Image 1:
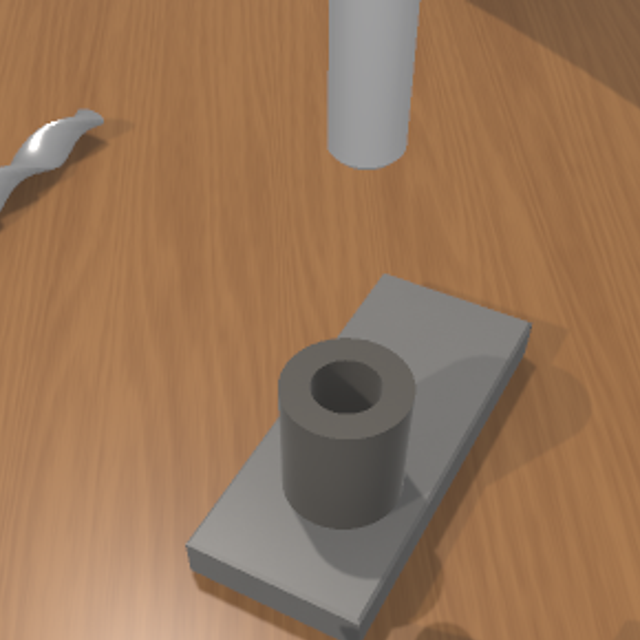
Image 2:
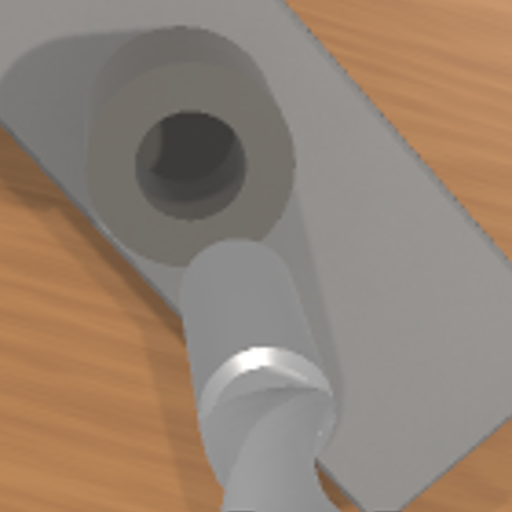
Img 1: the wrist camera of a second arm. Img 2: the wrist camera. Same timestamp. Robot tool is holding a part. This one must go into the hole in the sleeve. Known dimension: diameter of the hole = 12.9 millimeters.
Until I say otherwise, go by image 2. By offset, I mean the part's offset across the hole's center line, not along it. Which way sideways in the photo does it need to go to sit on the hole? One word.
left
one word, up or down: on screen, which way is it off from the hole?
down
